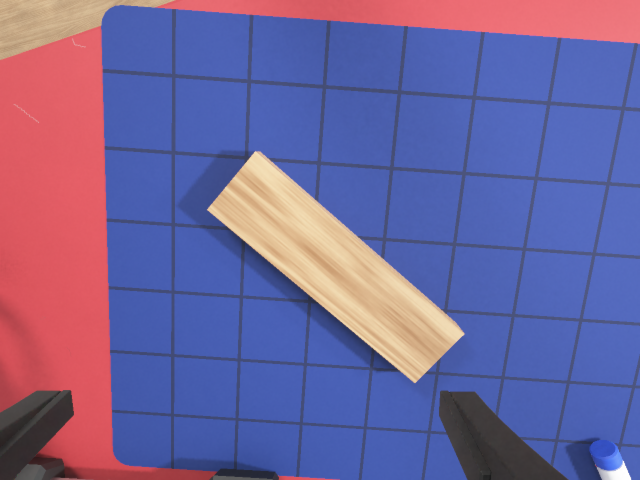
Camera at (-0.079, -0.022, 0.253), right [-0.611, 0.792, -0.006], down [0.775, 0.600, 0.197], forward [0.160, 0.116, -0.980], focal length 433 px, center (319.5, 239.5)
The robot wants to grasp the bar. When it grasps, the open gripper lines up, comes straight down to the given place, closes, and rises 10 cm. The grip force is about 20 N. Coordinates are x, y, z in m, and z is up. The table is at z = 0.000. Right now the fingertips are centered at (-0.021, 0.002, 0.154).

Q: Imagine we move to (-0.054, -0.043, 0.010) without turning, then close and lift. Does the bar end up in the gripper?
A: No.
